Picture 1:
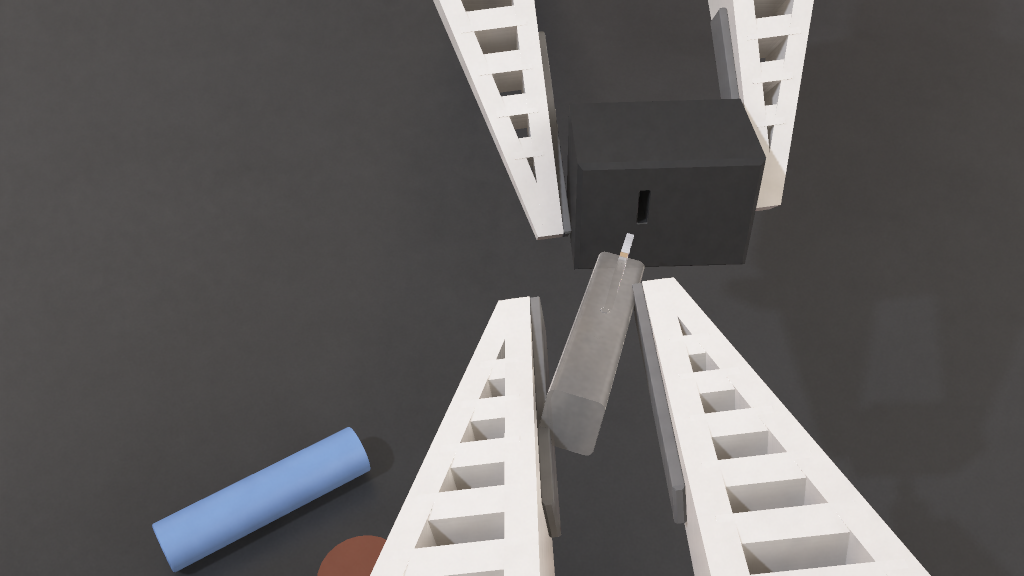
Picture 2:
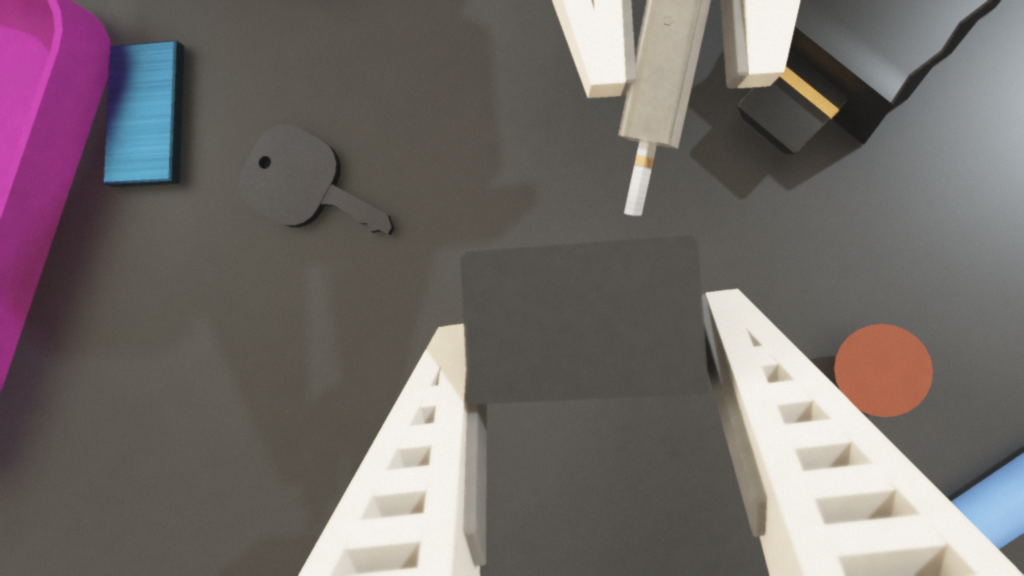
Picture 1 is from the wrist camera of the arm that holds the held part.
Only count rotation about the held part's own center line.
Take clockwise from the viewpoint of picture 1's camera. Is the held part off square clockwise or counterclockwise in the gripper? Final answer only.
Clockwise
